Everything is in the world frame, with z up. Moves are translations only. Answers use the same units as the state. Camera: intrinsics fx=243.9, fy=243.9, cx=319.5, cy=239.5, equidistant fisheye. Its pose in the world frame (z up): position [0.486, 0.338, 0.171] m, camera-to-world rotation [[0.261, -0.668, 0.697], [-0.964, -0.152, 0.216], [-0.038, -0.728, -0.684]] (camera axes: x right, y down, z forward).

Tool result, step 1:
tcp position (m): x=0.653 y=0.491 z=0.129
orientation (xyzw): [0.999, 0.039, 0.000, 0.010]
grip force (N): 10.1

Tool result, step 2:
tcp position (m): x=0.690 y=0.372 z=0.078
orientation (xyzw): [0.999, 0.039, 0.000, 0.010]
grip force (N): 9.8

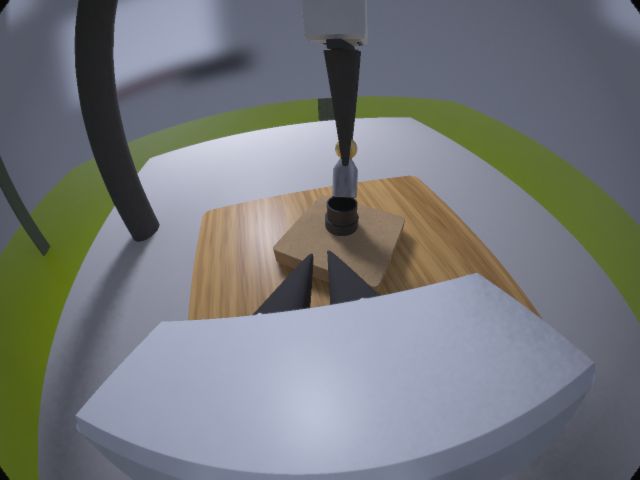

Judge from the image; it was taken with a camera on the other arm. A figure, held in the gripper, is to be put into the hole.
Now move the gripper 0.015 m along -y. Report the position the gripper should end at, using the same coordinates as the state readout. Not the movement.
x=0.690 y=0.357 z=0.078
